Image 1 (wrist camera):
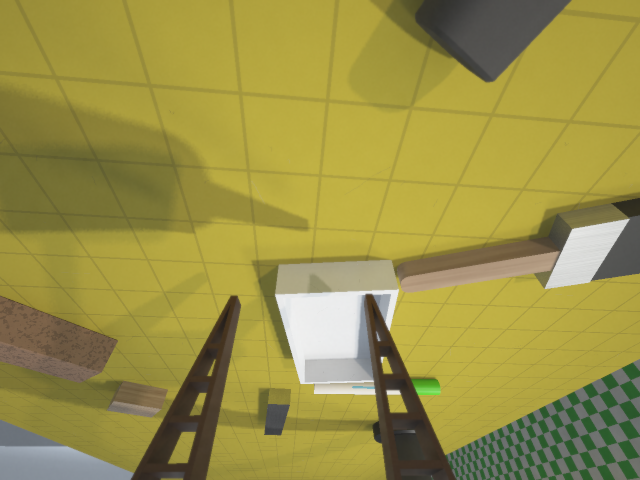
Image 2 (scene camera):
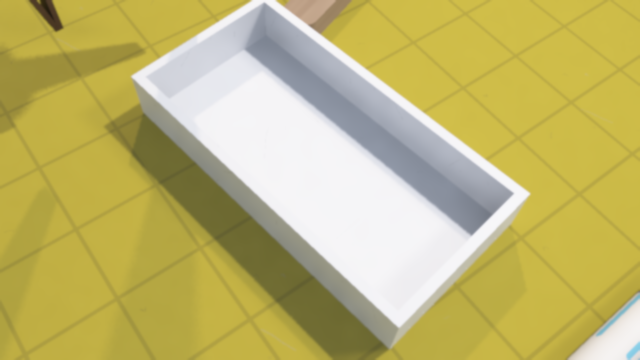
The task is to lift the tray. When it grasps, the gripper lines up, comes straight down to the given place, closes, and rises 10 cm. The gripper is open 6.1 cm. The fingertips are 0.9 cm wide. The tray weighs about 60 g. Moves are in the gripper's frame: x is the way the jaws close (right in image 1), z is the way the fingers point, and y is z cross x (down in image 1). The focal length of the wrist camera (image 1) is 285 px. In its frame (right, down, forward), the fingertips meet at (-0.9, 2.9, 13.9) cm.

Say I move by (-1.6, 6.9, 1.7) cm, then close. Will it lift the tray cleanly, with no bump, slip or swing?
No.

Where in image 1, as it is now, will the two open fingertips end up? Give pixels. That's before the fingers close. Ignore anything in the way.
(242, 336) and (329, 334)
